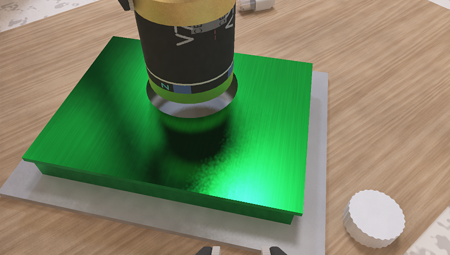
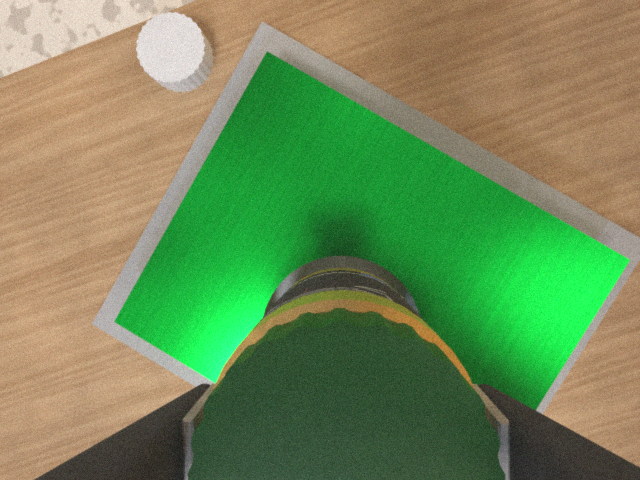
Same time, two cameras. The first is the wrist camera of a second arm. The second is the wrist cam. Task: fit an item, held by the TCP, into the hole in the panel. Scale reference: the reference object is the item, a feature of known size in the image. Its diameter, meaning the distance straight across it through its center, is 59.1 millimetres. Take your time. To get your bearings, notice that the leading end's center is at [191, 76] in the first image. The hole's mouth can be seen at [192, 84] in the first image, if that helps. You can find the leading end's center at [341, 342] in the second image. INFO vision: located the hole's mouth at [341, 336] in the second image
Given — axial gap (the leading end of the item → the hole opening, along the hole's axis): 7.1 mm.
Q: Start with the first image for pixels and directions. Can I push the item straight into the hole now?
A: Yes. It's lined up and straight, so guide it straight in.
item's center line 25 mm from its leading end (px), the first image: [188, 46]
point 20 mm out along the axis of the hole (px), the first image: [190, 62]
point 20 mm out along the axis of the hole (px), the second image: [341, 351]
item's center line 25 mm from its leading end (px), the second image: [341, 364]
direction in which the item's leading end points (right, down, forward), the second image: [0.05, -0.03, 1.00]
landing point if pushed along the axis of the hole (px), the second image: [341, 337]
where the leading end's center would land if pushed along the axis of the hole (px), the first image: [192, 83]
